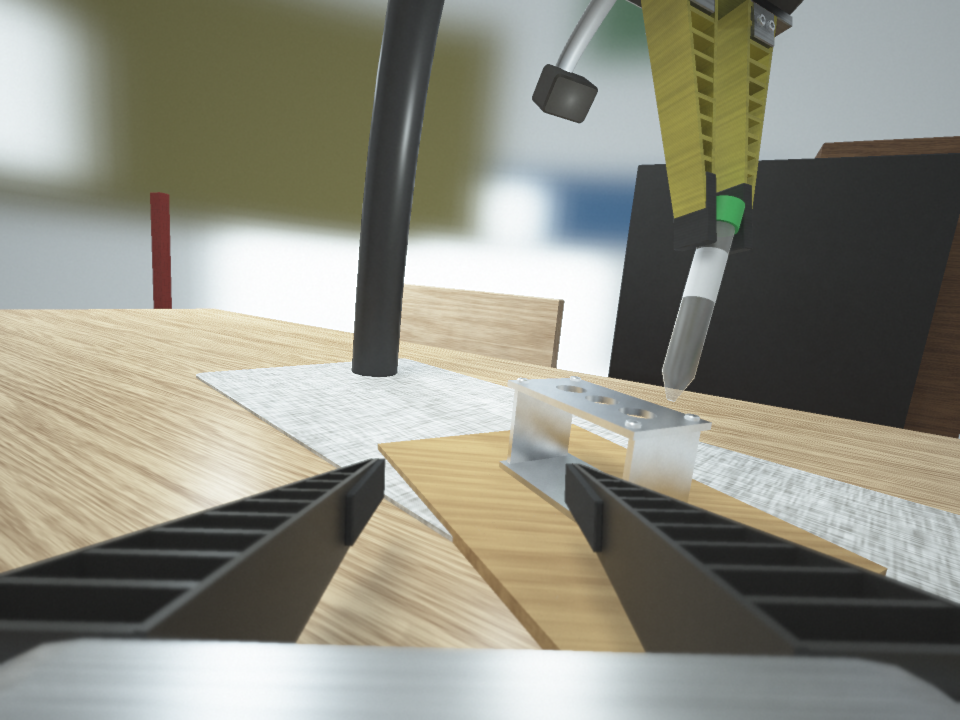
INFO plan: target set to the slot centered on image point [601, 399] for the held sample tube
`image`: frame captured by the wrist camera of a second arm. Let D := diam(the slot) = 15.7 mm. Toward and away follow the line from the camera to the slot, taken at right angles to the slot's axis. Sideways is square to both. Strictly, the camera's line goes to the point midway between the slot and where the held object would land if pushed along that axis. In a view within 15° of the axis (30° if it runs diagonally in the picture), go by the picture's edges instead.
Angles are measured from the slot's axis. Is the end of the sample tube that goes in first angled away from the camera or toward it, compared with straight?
toward
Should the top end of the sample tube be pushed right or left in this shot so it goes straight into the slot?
Left.
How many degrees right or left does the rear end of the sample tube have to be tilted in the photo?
7° left.
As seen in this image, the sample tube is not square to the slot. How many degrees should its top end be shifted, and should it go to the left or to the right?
7 degrees, to the left
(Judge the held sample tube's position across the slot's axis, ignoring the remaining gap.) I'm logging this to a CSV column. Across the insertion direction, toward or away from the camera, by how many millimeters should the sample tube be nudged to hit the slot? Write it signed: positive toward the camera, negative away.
14.0
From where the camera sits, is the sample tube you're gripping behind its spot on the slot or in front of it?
Behind
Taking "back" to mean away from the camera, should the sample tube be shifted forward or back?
forward
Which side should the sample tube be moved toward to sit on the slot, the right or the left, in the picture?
left
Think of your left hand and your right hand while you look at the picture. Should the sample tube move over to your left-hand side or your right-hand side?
It should move over to the left-hand side.
